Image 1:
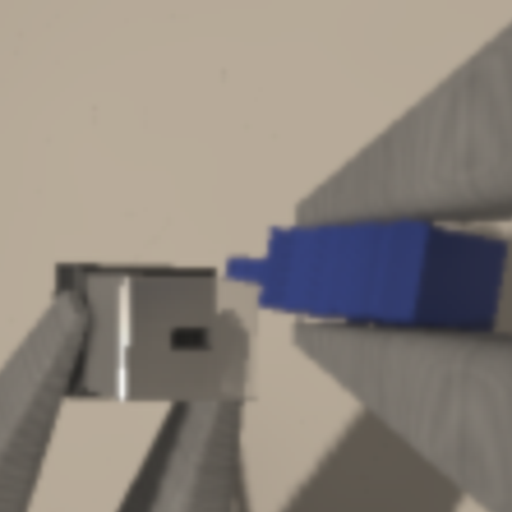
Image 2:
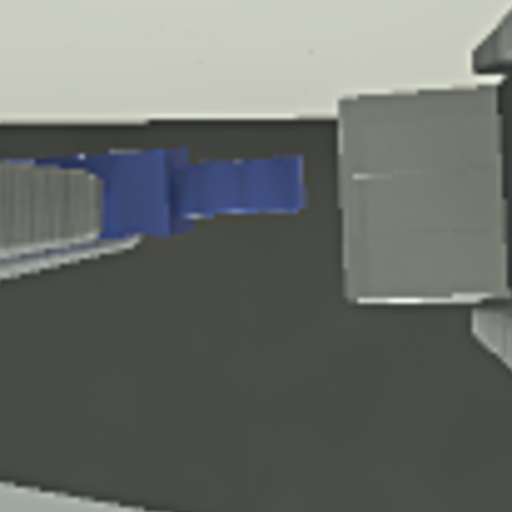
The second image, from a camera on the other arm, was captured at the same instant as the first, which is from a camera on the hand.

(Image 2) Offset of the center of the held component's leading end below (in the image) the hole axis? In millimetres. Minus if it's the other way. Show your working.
Tip at [301, 182], hole at [355, 206]
Gap along the axis ≈ 7.3 mm
Pushed straight in, it lands at [367, 178]
Its miss has a component of 27.3 px toward the top of the picture
Scale that way ≈ 9.5 px/mm
Offset = 27.3 / 9.5 = 2.9 mm
Answer: -2.9
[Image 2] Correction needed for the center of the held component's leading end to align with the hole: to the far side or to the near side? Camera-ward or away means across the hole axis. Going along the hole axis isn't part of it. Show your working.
Image 2: tip at [301, 182], hole at [355, 206]
Image 1: tip at [245, 271], hole at [192, 339]
Let g be the gap along the axis, d the offset away from image 2's camera, and s the offset downward in image 2
s ≈ -2.9 mm
In image 2 it looks 5.7 mm out along the axis: 0.99 g - 0.16 d = 5.7
In image 1 it looks -9.5 mm across the axis (down is positive): -1.0 d + 0.02 s = -9.5
Solving: g = 7.3 mm, d = 9.4 mm
Answer: Near side
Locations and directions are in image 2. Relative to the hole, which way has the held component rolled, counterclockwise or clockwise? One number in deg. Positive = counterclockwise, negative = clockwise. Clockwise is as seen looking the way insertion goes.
-9
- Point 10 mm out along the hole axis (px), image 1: [224, 344]
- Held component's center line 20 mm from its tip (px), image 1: [327, 274]
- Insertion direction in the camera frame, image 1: [-0.31, -0.02, 0.95]
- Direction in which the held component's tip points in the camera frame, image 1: [-0.31, -0.03, 0.95]
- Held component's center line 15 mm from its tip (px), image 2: [172, 190]
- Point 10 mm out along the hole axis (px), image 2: [259, 212]
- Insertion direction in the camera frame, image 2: [0.97, -0.06, -0.25]
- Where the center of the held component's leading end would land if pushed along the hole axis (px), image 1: [221, 271]
